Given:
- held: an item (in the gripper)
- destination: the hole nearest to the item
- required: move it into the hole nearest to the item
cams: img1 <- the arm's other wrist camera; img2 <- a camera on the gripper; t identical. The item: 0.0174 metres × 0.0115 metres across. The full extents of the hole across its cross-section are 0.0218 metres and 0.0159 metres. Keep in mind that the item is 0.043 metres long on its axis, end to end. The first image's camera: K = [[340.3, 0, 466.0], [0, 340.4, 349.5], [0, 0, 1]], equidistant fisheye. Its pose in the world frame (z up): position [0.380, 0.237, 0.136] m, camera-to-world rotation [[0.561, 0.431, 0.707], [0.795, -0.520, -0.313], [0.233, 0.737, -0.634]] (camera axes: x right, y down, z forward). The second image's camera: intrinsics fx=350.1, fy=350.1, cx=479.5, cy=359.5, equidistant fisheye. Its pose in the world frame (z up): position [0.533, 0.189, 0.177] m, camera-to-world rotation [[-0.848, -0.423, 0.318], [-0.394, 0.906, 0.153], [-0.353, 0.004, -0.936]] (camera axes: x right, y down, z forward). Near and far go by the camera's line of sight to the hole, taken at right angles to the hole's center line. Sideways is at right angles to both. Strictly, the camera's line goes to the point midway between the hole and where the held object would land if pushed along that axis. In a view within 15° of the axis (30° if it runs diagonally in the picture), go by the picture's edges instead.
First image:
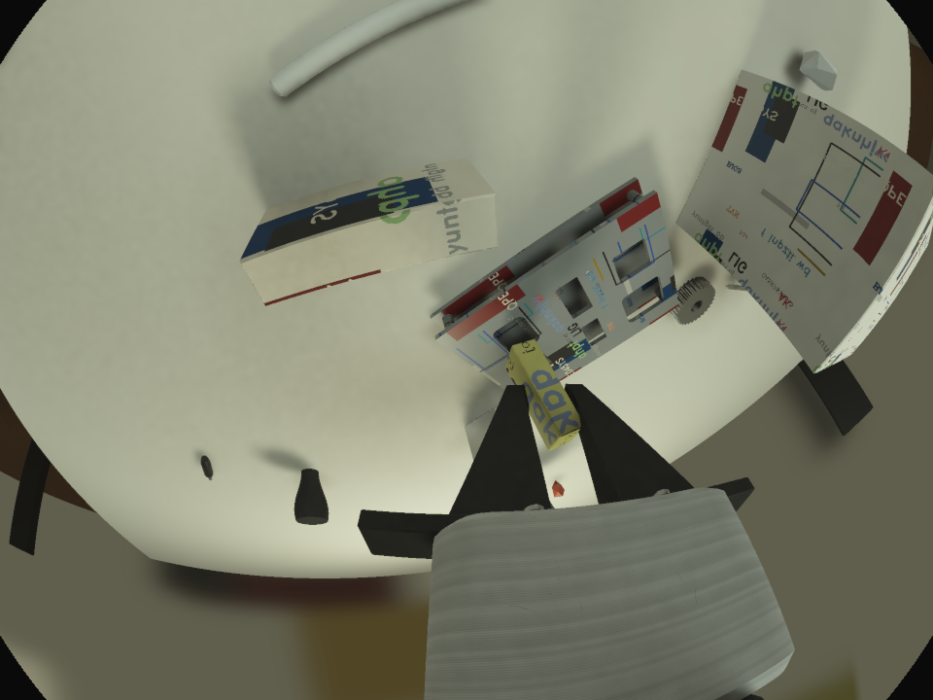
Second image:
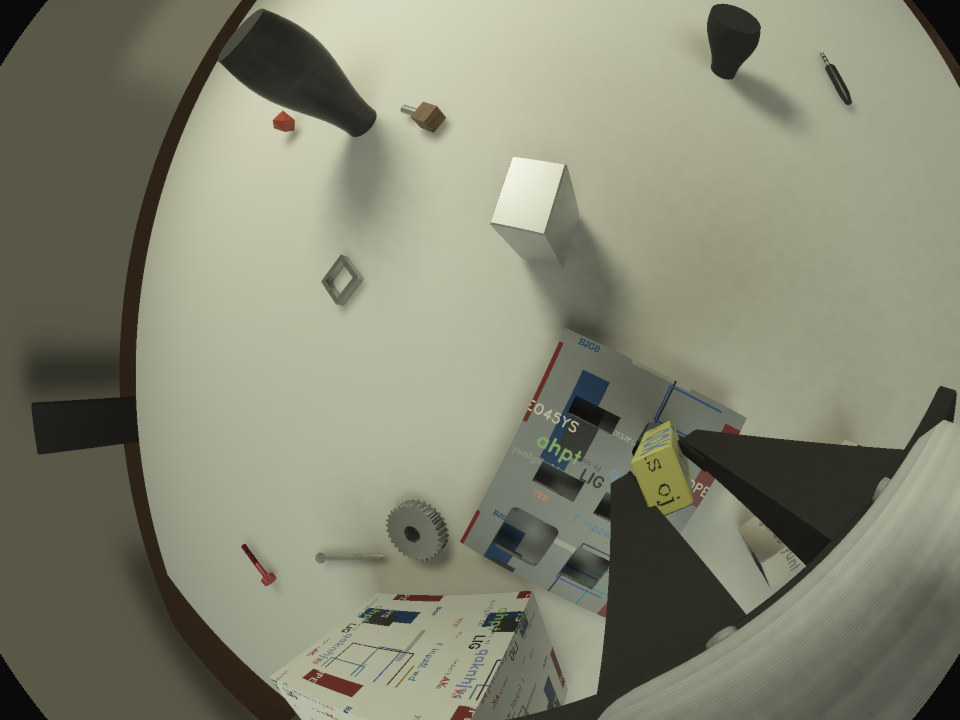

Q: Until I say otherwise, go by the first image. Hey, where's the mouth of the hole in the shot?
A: x=517, y=336
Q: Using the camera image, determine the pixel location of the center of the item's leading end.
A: x=519, y=353
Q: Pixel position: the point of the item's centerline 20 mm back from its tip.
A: x=540, y=391
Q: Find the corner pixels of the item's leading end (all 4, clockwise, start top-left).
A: x=512, y=345, x=533, y=339, x=525, y=360, x=505, y=366
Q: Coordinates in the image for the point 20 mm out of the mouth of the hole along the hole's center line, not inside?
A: x=532, y=371
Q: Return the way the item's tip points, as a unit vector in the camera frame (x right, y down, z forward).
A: [-0.37, -0.78, 0.51]
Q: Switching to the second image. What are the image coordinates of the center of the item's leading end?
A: x=666, y=447
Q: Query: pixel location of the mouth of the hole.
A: x=662, y=449
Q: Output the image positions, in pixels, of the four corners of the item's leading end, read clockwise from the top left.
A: x=645, y=433, x=670, y=421, x=687, y=461, x=661, y=473
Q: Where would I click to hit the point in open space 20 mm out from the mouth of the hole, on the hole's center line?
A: x=671, y=464
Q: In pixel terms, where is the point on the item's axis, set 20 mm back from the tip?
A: x=665, y=461
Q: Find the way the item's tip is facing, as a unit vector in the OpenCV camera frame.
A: [0.52, 0.03, 0.86]
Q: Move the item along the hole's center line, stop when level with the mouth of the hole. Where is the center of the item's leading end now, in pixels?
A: x=663, y=442
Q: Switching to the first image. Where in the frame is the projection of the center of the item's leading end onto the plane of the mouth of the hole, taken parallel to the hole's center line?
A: x=513, y=340
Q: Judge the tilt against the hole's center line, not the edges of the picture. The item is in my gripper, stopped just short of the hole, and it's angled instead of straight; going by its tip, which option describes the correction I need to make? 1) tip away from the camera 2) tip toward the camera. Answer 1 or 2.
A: 1
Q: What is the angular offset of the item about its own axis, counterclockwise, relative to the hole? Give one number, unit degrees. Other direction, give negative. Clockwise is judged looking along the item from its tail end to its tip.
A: -37
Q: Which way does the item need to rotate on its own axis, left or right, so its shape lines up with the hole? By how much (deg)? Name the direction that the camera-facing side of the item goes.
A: 37 deg left
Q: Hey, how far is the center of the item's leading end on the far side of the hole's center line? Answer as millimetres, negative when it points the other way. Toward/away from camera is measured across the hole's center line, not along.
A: 1.6
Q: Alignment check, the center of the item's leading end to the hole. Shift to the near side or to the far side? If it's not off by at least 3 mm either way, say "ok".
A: ok
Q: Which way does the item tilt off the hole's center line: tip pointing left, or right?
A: Left
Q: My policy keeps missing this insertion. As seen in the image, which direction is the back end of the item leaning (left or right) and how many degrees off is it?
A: Right, 5 degrees
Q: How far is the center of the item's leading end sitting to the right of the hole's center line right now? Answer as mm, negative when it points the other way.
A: -2.1
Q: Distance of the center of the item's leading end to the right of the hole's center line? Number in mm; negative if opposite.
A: -2.1
